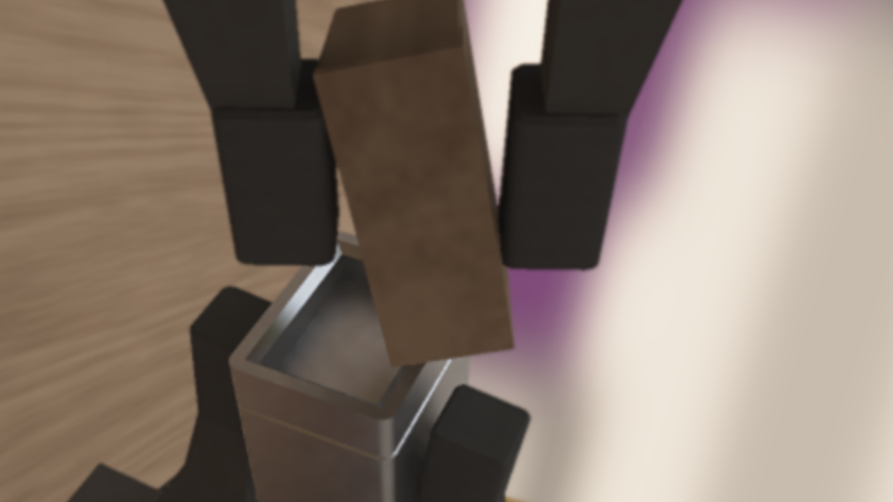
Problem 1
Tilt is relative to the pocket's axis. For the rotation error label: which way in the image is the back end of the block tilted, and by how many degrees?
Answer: Left, 12°
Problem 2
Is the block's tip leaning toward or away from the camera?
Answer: It's leaning toward the camera.
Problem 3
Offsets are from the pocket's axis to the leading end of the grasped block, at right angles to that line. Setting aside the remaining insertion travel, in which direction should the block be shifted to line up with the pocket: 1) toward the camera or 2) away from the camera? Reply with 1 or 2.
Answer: 2
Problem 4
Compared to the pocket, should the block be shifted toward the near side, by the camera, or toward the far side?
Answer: Toward the far side, 4 mm.
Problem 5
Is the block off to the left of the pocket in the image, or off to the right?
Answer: It's off to the right.
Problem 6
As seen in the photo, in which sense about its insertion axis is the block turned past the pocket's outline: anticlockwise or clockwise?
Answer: anticlockwise
